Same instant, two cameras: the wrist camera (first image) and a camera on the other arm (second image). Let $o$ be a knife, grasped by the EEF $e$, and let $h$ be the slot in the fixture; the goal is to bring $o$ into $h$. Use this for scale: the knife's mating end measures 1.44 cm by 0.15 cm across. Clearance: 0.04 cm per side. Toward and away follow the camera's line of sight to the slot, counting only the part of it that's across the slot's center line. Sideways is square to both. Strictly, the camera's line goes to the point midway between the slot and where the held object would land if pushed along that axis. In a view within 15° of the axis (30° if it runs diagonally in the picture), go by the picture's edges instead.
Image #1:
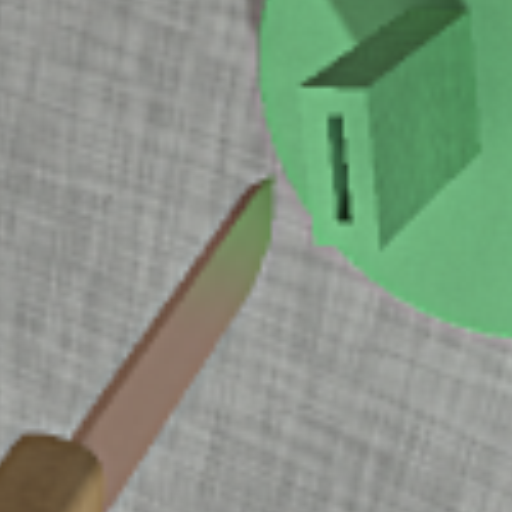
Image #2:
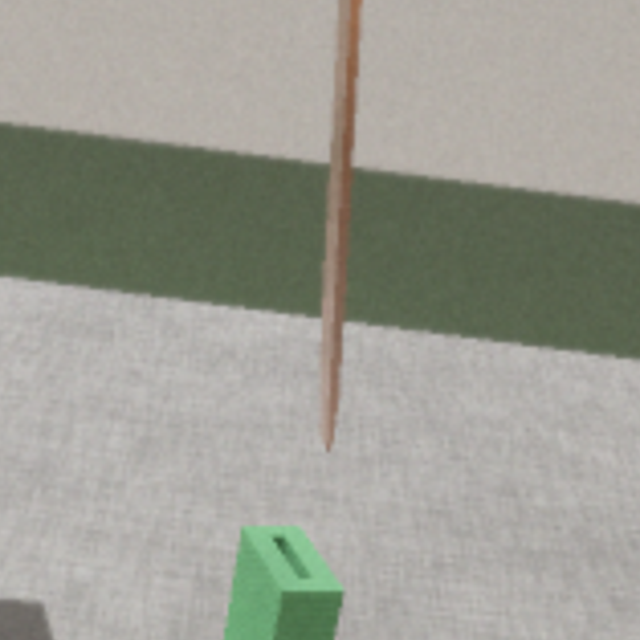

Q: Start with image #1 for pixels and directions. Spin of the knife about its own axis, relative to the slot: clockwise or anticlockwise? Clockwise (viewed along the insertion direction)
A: clockwise
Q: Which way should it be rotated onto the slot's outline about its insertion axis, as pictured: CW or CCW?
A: CCW
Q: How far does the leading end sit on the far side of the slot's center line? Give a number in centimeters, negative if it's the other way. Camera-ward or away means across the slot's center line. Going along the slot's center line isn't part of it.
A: 0.1
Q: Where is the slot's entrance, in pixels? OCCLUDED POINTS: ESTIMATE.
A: (339, 168)
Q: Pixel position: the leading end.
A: (270, 208)
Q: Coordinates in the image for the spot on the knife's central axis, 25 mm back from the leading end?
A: (203, 307)
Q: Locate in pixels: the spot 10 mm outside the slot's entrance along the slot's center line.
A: (310, 193)
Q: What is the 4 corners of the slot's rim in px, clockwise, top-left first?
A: (326, 114), (342, 115), (352, 222), (336, 221)
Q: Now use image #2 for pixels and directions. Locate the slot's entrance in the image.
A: (291, 557)
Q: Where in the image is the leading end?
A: (326, 442)
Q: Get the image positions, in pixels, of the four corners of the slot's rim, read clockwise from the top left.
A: (270, 536), (284, 536), (313, 579), (299, 579)
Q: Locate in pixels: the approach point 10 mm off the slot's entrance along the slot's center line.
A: (303, 495)
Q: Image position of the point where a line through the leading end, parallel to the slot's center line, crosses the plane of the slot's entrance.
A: (304, 559)
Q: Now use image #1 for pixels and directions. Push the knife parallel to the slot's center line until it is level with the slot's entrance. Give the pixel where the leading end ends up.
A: (326, 162)
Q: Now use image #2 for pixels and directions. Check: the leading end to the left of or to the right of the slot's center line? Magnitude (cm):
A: 0.2 cm right
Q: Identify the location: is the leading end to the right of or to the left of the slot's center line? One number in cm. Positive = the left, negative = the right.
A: -0.2
